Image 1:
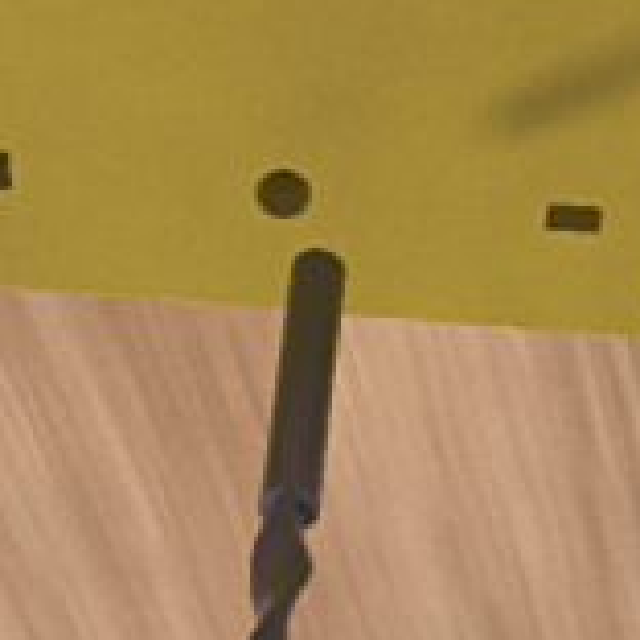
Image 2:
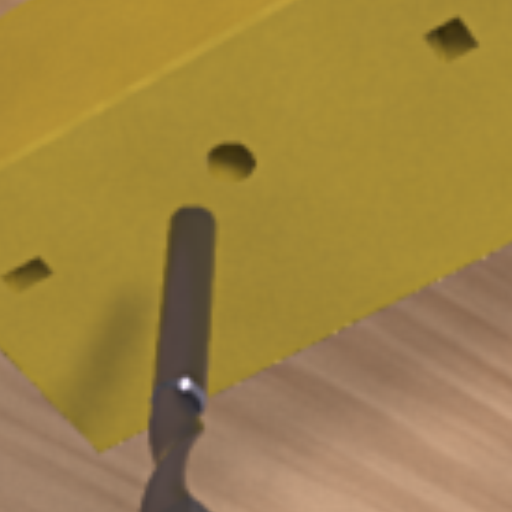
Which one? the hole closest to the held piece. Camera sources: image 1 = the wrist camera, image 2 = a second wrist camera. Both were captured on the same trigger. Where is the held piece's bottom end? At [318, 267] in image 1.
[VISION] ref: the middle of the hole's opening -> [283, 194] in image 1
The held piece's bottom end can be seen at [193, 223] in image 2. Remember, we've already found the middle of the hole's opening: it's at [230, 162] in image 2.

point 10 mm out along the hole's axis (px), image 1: [279, 261]
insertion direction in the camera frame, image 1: [-0.01, -0.60, 0.80]
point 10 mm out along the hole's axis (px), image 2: [228, 225]
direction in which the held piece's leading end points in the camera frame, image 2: [-0.01, -0.52, 0.85]
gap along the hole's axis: 9 mm
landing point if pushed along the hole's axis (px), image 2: [196, 169]
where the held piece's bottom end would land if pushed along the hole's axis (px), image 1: [321, 209]
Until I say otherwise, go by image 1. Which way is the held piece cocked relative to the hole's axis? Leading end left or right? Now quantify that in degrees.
right, 3°
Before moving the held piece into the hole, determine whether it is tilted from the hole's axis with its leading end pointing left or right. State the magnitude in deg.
right, 3°
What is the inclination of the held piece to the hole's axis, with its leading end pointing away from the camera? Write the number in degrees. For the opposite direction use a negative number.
-5
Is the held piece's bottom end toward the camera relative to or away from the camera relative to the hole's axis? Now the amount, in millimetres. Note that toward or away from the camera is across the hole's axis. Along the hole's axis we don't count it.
away, 1 mm
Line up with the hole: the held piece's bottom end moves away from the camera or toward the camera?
toward
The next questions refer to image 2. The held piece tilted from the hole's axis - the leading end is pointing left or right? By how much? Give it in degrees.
right, 1°
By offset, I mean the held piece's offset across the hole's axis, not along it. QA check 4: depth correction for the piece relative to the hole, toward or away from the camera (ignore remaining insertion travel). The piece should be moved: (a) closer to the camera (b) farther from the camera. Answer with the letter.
a
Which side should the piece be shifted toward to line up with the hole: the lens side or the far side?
the lens side
